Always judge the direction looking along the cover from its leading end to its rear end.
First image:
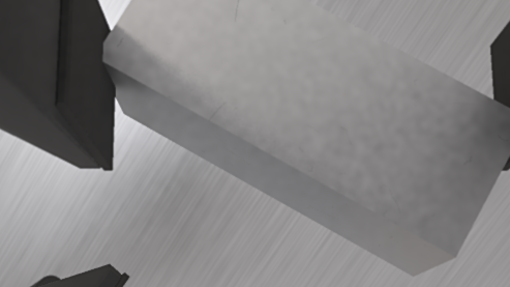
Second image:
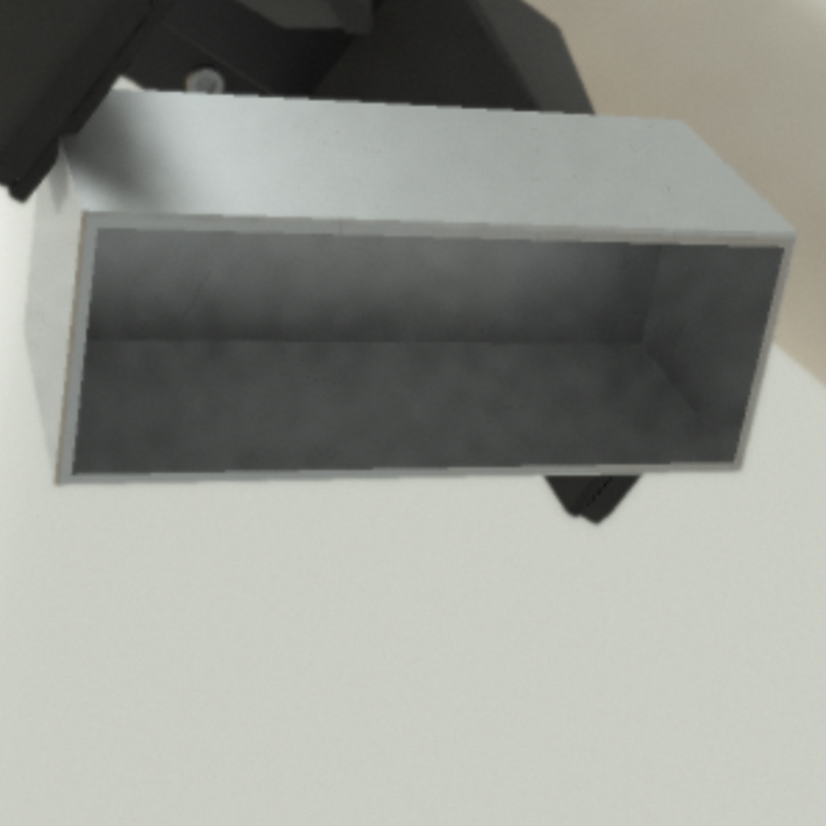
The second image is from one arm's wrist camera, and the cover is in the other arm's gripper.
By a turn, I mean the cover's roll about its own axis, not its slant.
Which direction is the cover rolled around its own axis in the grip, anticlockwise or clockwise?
anticlockwise
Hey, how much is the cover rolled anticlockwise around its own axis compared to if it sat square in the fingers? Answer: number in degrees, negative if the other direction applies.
30
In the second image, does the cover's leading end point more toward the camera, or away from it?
toward
